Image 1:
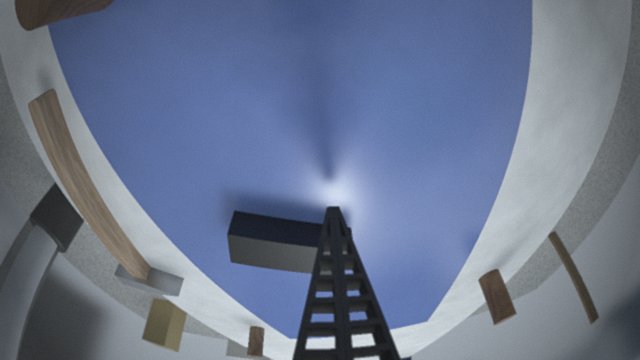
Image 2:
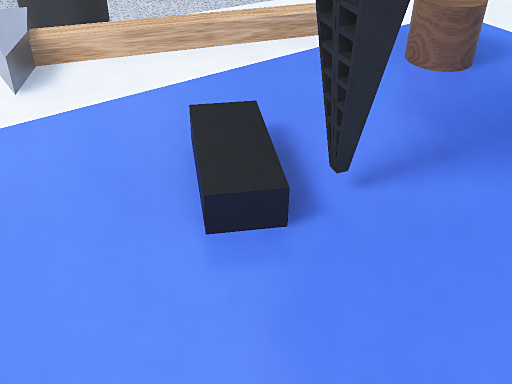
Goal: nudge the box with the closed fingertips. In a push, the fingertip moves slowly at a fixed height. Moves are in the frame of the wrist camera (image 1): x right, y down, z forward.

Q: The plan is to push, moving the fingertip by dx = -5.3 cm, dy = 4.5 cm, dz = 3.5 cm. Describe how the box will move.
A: It slides, and turns counterclockwise by about 30° (seen from above).

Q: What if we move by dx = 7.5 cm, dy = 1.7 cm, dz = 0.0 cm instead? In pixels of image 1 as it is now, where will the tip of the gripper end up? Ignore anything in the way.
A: (444, 232)

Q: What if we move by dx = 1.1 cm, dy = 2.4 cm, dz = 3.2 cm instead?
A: (345, 236)

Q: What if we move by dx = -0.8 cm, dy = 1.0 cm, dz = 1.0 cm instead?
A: (319, 223)

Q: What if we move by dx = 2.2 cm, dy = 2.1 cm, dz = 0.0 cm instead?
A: (369, 244)
